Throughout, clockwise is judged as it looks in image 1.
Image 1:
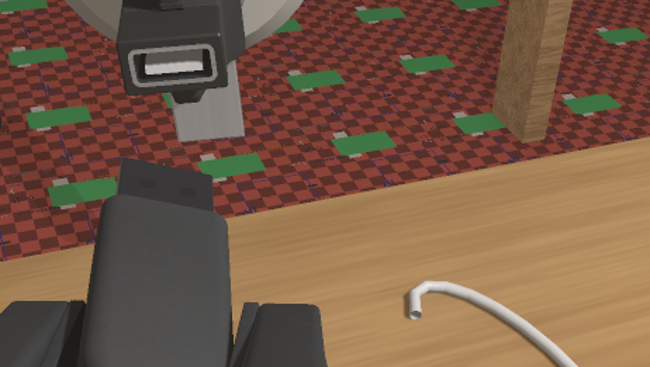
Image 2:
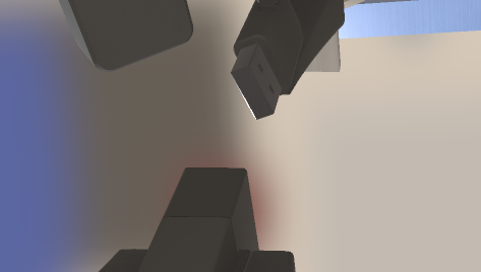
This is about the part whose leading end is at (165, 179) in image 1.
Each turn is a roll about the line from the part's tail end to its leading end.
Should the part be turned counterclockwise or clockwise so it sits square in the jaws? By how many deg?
Counterclockwise, 20 deg
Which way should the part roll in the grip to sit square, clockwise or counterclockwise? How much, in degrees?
Counterclockwise, 20 deg
